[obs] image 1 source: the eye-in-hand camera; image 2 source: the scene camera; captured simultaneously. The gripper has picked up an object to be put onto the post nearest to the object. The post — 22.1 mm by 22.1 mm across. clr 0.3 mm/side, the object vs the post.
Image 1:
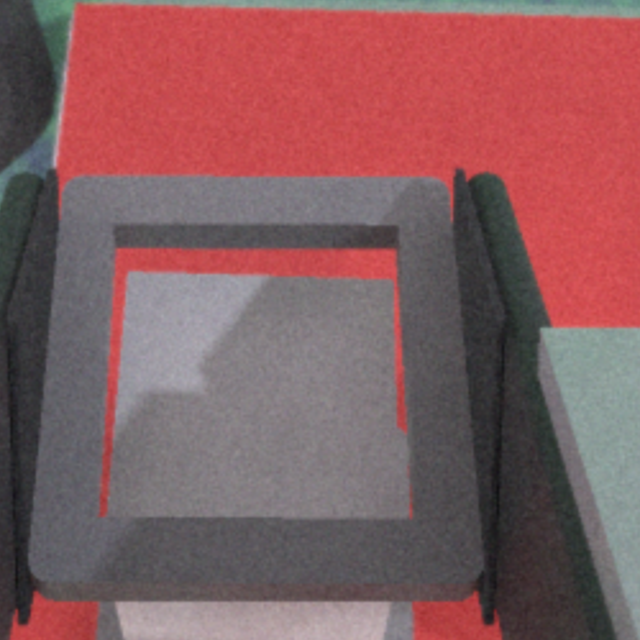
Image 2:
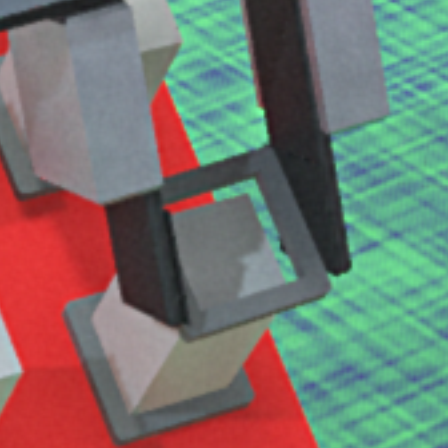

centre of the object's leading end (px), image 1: (255,384)
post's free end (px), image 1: (256,409)
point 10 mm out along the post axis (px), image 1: (256,360)
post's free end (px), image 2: (218,257)
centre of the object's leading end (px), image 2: (224,247)
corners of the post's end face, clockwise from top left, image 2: (145,220), (247,192), (290,293), (187,323)
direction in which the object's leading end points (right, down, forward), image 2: [-0.29, 0.41, 0.87]
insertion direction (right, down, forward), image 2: [-0.27, 0.46, 0.85]
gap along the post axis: 5 mm
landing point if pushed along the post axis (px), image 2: (218,257)
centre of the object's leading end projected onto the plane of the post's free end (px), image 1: (255,407)

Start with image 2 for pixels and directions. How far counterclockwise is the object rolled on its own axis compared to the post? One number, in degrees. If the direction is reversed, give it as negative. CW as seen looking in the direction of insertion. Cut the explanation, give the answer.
+1.8

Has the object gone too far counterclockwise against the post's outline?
Yes

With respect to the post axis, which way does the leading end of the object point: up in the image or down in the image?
up

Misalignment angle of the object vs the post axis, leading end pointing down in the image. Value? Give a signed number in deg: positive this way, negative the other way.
-3.1
